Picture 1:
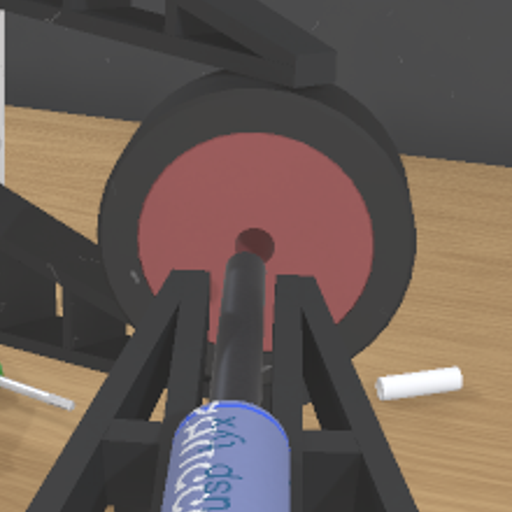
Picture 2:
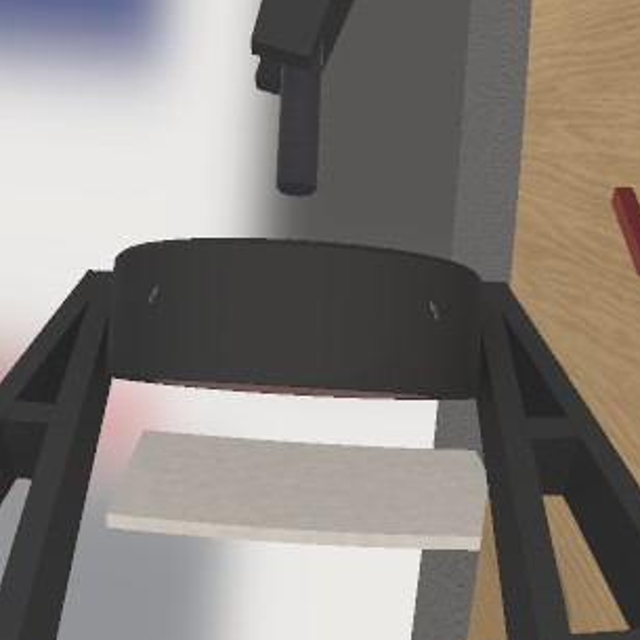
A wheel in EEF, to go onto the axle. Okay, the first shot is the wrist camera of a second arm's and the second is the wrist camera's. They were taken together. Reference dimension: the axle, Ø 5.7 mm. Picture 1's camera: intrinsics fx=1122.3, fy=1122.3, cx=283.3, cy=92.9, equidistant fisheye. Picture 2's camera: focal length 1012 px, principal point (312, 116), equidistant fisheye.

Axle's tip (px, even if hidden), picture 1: (245, 268)
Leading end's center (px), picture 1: (254, 246)
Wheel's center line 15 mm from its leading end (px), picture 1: (261, 212)
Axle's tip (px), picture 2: (296, 191)
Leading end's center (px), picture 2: (298, 270)
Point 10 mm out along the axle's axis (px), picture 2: (293, 265)
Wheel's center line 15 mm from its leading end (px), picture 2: (291, 384)
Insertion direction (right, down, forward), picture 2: [0.04, -0.94, 0.34]
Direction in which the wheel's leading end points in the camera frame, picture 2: [0.06, -0.95, 0.29]
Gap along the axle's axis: 10.5 mm
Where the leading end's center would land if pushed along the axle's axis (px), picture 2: (301, 194)
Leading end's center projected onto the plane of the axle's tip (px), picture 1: (252, 273)
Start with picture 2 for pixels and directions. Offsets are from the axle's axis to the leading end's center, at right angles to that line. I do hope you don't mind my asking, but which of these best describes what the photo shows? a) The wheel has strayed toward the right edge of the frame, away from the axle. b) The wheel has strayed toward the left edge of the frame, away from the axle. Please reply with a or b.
a
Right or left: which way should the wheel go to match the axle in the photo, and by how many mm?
Left, 0.6 mm
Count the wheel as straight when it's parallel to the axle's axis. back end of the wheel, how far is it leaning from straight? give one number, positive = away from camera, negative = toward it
+3°
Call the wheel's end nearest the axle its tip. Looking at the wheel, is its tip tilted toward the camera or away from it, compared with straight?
toward
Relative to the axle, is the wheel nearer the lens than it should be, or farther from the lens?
Farther
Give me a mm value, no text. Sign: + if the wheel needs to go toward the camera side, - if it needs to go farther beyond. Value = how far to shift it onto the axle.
1.0
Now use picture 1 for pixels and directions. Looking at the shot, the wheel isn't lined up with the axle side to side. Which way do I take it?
Left
